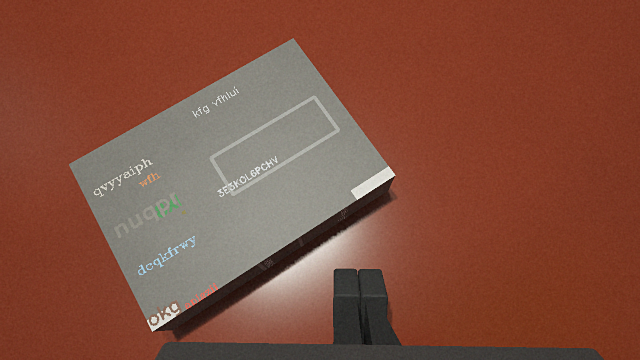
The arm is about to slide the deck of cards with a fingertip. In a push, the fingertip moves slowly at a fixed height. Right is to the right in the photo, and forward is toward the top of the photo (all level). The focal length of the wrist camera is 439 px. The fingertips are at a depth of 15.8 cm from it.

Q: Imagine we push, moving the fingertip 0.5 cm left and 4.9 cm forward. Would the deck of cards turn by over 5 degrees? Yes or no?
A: Yes

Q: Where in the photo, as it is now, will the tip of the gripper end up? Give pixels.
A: (340, 162)

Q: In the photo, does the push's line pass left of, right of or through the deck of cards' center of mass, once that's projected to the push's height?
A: Right of it

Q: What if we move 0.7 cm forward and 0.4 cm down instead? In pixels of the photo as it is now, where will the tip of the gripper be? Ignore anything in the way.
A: (356, 273)

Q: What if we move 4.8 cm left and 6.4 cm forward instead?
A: (234, 129)

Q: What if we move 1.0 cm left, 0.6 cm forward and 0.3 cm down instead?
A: (327, 275)
